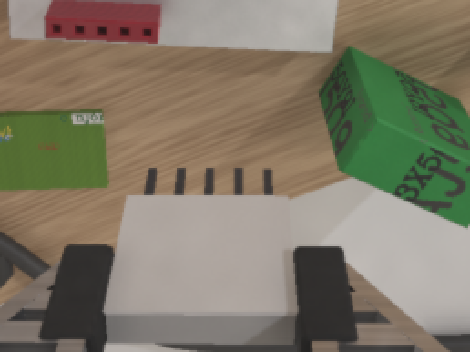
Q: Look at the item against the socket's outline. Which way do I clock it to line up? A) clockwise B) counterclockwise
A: A
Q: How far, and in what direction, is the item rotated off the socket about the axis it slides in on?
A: 3.6 degrees counterclockwise
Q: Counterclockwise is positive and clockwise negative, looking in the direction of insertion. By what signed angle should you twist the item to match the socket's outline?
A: -3.6°
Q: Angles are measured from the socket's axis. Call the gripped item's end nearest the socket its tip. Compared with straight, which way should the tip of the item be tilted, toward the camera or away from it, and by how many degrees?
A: Away from the camera, 3.1°
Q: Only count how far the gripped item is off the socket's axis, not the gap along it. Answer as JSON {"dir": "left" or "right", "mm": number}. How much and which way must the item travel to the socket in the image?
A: {"dir": "left", "mm": 25.2}
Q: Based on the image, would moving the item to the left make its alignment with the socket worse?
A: No
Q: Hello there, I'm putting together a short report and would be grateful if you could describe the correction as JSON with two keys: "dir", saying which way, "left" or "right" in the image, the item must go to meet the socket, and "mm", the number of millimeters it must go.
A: {"dir": "left", "mm": 25.2}
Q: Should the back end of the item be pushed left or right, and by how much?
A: Right, 1.8°
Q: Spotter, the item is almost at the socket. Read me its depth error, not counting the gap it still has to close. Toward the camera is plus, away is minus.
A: -3.2 mm
